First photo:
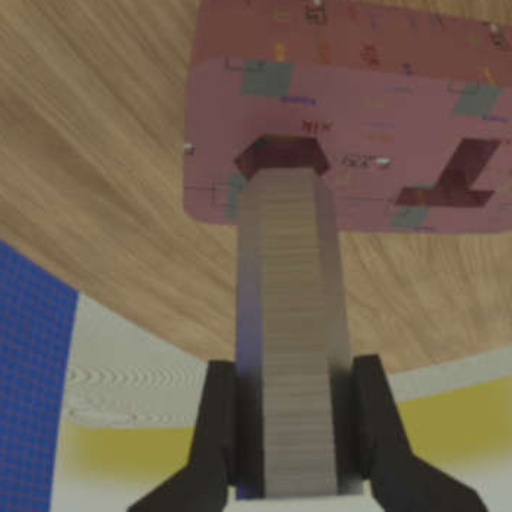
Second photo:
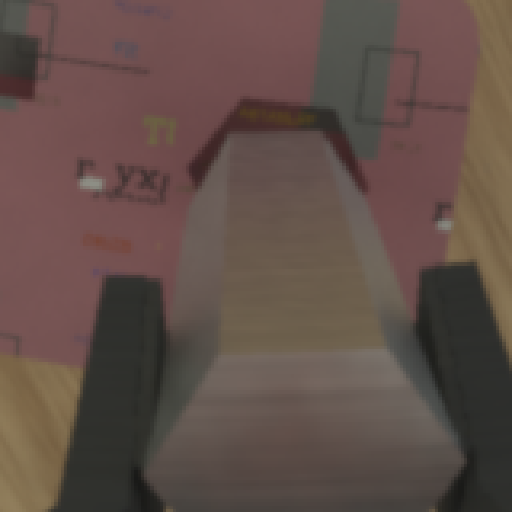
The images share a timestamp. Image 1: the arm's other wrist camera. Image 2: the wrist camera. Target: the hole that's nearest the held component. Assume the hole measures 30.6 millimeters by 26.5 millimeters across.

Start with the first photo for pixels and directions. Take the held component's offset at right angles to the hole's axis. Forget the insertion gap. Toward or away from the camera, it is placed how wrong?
Too much toward the camera
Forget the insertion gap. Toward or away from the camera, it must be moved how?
Away from the camera
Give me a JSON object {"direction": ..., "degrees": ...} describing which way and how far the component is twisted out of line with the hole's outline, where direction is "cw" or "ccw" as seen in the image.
{"direction": "ccw", "degrees": 9}
